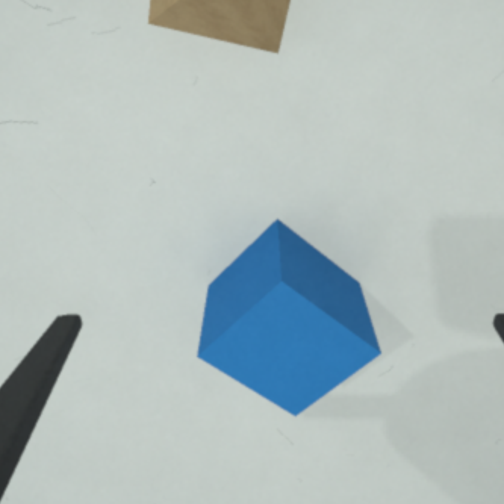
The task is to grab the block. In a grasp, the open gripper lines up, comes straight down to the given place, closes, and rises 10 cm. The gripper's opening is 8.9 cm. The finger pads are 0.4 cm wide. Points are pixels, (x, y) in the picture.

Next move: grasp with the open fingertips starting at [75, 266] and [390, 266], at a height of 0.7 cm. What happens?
A finger catches its edge, and pushes it aside.
